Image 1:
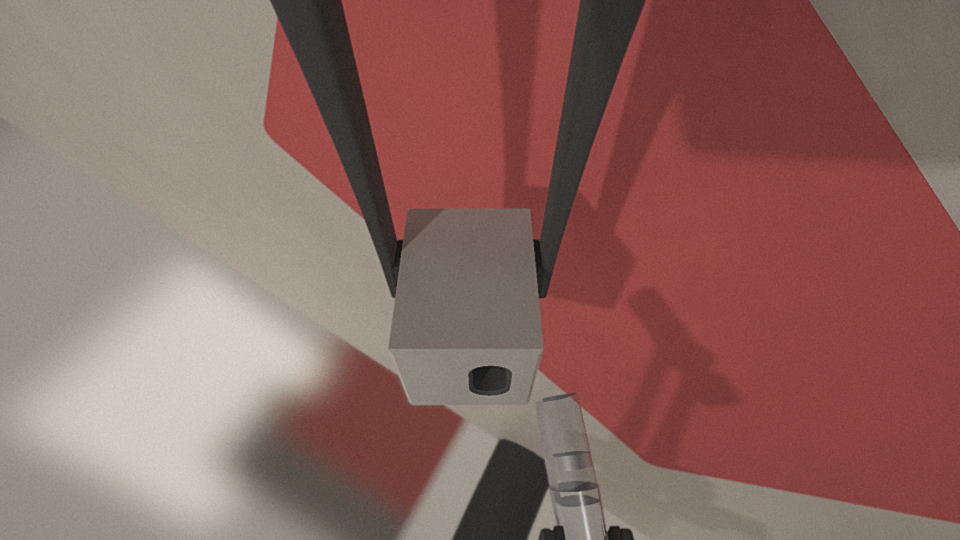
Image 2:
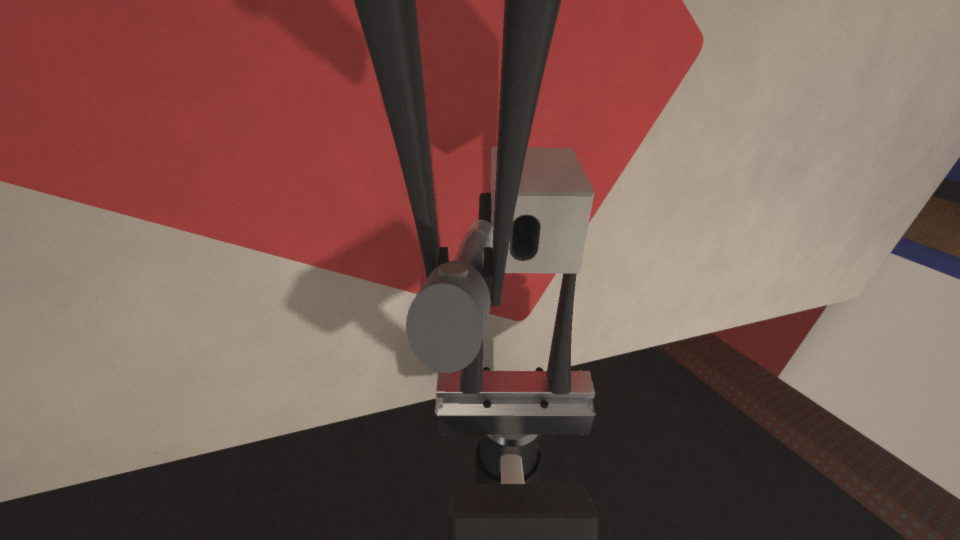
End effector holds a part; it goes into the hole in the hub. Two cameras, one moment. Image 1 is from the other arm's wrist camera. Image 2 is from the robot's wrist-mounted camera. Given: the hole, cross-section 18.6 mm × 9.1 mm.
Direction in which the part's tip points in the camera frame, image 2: [0.13, -0.37, 0.92]
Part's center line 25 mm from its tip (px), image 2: [470, 267]
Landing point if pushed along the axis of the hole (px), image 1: [553, 382]
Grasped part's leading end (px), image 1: [555, 398]
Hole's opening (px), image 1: [489, 381]
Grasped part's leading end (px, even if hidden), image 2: [481, 243]
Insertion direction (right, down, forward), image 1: [0.00, -0.81, 0.59]
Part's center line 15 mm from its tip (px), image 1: [567, 462]
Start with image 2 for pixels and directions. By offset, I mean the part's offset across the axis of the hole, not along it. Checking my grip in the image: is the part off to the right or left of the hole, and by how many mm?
Left, 16.4 mm
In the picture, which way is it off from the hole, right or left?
left
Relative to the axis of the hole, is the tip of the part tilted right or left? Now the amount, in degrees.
6° right
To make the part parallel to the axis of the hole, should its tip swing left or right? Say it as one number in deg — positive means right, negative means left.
-6
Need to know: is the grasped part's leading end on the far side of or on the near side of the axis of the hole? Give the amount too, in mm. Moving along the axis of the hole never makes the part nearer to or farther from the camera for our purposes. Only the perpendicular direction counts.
2.4 mm to the near side
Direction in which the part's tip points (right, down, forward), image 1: [-0.14, -0.92, 0.37]
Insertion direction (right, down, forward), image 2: [0.00, -0.59, 0.81]
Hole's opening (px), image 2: [524, 238]
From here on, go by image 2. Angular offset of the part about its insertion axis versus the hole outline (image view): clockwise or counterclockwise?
clockwise
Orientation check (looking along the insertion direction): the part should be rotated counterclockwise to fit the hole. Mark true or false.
True
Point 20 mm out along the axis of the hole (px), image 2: [529, 269]
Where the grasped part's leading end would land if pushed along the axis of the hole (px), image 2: [481, 237]
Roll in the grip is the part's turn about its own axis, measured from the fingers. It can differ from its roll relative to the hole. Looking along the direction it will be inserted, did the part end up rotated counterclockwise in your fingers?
No
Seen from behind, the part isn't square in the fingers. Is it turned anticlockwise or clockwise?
clockwise
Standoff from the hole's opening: 4.1 mm
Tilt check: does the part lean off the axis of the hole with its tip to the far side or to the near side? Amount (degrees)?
15° to the far side
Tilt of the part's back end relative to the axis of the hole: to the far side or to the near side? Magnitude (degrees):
15° to the near side
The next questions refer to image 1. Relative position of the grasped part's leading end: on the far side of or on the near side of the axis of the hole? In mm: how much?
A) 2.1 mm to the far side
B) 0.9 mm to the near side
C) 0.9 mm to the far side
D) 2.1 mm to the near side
A
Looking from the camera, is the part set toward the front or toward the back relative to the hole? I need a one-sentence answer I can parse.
It is set toward the back.
